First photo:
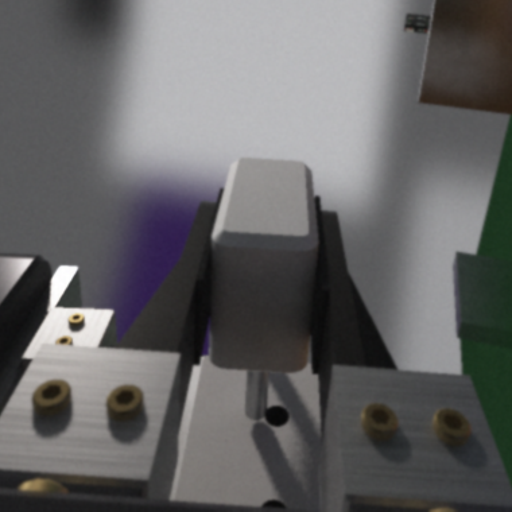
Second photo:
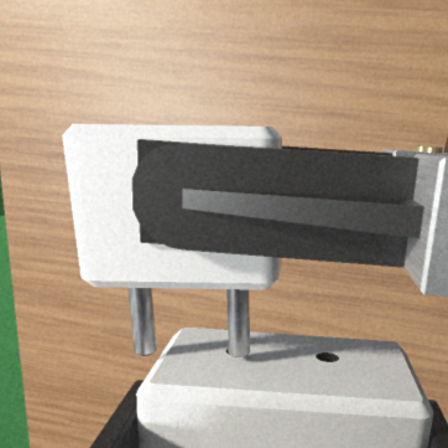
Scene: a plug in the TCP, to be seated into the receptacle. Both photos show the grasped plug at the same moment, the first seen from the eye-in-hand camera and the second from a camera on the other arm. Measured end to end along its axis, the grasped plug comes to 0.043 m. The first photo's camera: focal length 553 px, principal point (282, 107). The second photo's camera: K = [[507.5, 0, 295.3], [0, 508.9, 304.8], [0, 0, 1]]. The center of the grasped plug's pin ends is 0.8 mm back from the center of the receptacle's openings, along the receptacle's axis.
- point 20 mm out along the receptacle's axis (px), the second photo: (288, 261)
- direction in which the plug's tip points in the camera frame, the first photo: [-0.06, 0.96, 0.29]
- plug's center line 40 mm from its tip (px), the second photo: (180, 146)
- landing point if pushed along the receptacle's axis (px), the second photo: (192, 356)
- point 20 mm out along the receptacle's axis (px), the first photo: (284, 376)
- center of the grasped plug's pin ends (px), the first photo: (258, 376)
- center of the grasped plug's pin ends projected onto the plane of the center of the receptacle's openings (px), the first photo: (258, 379)
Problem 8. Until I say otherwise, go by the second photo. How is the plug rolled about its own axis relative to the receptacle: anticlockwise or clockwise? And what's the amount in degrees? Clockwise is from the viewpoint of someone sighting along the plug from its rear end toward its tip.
0 degrees
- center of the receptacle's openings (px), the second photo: (282, 354)
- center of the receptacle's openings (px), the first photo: (275, 460)
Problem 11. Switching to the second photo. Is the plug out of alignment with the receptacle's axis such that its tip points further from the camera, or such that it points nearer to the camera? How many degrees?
further, 1 degree
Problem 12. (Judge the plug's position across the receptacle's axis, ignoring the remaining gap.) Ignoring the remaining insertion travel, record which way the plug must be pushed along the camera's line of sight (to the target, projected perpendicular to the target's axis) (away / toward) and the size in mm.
Away, 2.3 mm
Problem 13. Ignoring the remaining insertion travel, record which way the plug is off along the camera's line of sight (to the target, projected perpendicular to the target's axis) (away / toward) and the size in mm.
Toward, 2.3 mm
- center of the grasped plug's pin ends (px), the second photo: (192, 353)
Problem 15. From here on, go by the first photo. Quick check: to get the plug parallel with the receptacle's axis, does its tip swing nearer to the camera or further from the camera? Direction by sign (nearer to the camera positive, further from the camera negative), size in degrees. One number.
-3
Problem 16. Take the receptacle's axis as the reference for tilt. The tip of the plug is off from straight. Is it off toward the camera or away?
toward
